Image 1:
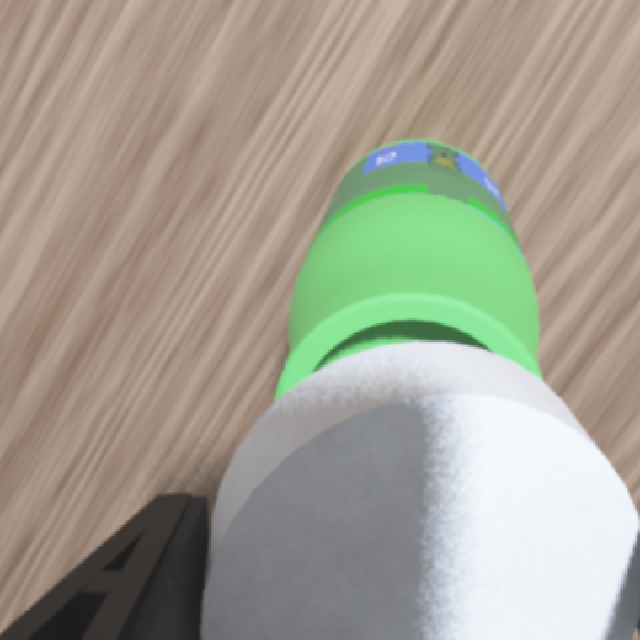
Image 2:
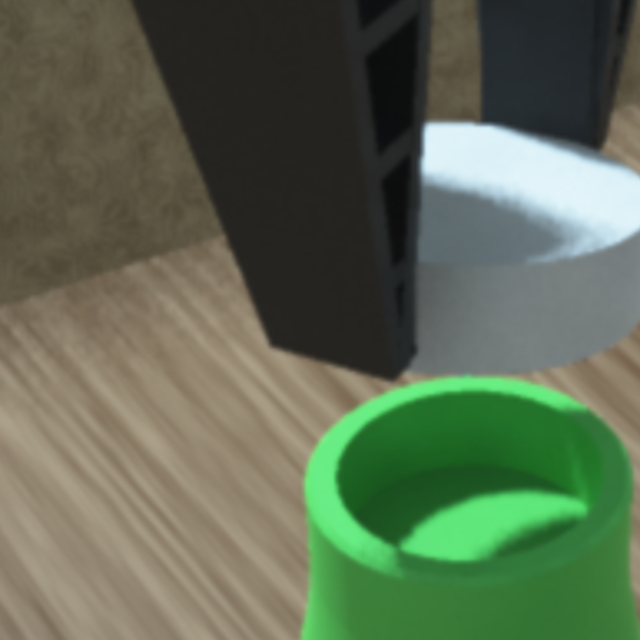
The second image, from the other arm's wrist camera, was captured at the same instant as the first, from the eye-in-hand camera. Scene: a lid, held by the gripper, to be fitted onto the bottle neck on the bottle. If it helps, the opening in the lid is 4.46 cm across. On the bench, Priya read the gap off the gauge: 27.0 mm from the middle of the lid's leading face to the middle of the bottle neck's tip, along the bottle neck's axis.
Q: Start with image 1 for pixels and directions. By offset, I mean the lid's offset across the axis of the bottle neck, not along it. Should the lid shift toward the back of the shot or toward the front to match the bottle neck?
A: Toward the back
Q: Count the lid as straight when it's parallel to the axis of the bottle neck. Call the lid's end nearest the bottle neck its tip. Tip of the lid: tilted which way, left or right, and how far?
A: 10° to the left
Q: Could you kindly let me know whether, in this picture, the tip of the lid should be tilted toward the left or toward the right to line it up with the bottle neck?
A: The tip should be tilted toward the right.
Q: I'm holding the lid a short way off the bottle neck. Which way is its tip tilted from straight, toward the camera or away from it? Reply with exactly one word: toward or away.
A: away
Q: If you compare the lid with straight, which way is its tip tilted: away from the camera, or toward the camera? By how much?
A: Away from the camera, 2 degrees
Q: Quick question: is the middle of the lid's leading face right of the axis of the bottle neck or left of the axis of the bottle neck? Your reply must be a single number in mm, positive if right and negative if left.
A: 0.5
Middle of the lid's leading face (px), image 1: (411,525)
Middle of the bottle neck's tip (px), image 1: (411,426)
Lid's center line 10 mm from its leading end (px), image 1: (427,580)
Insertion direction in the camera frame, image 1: [0.00, -0.20, 0.98]
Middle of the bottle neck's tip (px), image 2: (470,470)
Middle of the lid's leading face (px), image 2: (455,293)
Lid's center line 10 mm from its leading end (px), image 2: (458,219)
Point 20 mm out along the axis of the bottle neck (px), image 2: (469,346)
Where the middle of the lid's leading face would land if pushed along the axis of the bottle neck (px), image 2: (457,463)
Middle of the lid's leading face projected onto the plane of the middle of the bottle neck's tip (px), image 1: (414,413)
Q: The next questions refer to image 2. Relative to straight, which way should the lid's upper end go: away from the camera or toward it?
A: Its upper end should go toward the camera.
